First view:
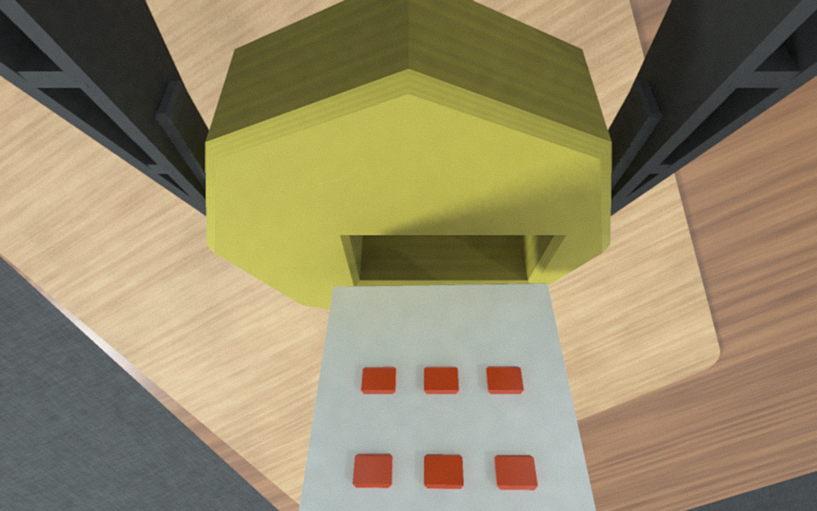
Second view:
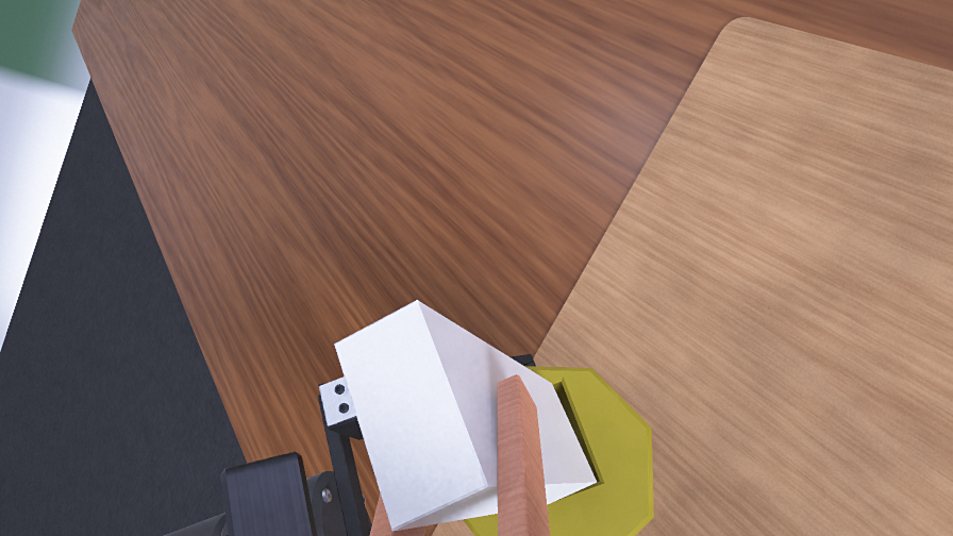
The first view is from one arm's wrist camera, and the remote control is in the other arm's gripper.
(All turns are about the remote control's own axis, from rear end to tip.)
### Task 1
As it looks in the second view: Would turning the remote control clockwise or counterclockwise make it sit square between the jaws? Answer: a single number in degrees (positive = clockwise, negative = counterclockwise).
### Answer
4
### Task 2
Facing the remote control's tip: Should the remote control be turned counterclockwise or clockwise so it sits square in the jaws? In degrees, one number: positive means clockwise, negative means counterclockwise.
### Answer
-4
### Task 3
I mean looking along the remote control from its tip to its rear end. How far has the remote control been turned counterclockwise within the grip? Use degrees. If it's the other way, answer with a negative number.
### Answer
-4
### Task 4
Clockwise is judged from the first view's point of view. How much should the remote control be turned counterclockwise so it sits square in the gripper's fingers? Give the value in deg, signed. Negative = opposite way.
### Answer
-4
